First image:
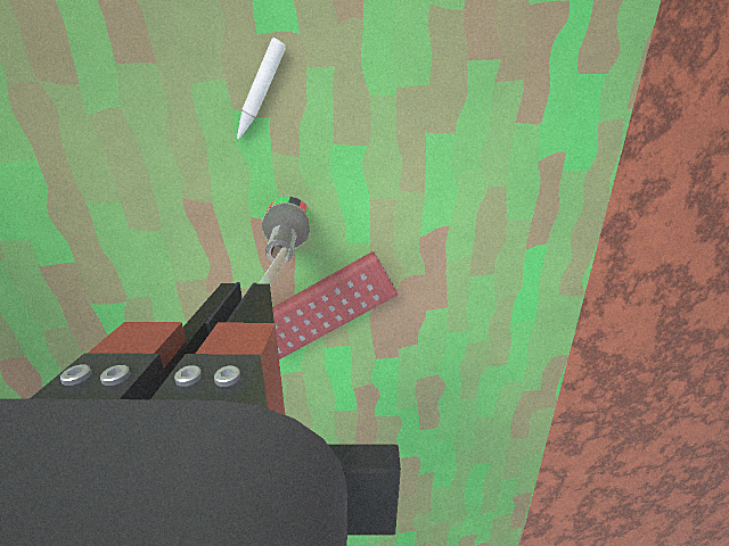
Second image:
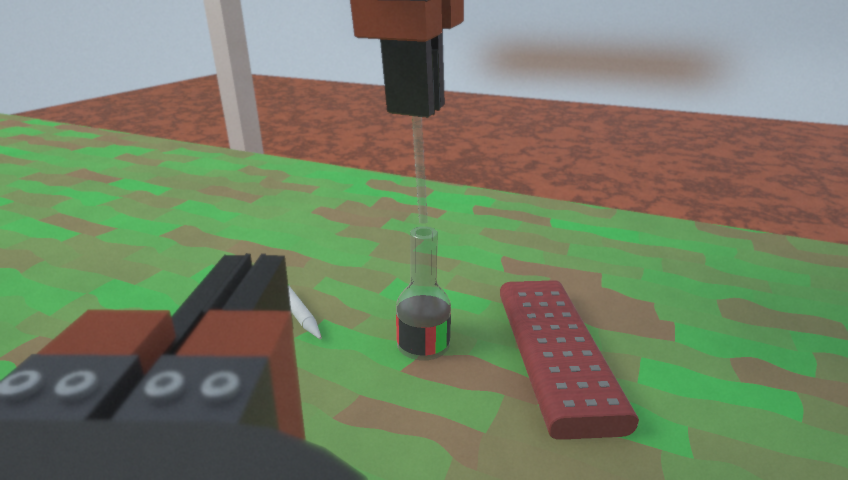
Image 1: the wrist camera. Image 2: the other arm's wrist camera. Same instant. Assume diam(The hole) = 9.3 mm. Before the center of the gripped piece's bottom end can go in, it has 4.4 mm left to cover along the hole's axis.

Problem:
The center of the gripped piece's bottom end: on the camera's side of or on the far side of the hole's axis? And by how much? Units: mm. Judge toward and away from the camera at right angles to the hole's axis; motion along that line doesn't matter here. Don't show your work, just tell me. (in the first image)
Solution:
Camera's side, 3 mm
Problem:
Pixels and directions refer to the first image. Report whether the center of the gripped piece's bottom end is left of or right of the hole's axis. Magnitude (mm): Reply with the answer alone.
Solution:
Right, 3 mm
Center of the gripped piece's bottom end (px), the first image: (285, 251)
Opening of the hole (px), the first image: (279, 252)
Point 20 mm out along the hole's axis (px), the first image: (275, 266)
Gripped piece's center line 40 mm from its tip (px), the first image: (266, 282)
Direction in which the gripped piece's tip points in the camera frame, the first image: [0.00, -0.41, 0.91]
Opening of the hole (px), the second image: (424, 232)
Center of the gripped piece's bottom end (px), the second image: (423, 221)
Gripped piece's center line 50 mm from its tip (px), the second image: (418, 136)
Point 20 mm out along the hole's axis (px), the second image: (424, 198)
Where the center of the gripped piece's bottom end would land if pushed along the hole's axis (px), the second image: (423, 228)
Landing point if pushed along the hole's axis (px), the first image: (285, 248)
